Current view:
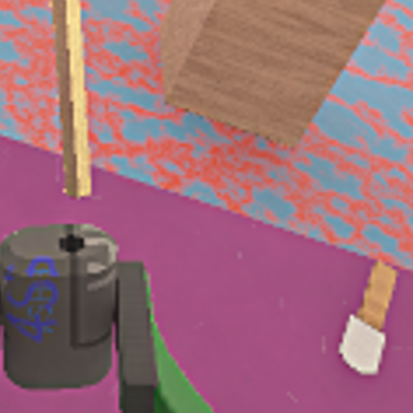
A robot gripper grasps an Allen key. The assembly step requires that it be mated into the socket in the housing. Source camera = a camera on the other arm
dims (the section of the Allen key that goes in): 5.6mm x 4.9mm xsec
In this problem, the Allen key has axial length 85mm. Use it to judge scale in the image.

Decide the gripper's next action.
Swing the Allen key's tail end 4° to the right and 11° toward the viewer, pivoting on its tip. Move the Allen key 1.1 mm to the left and 5.2 mm toward the viewer. Then slide it straight in.
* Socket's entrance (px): [71, 243]
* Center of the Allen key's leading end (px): [78, 192]
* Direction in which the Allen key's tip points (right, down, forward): [0.06, 0.91, 0.40]
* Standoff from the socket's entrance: 8.6 mm
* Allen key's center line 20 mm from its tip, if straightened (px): [79, 104]
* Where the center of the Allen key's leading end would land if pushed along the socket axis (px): [77, 227]
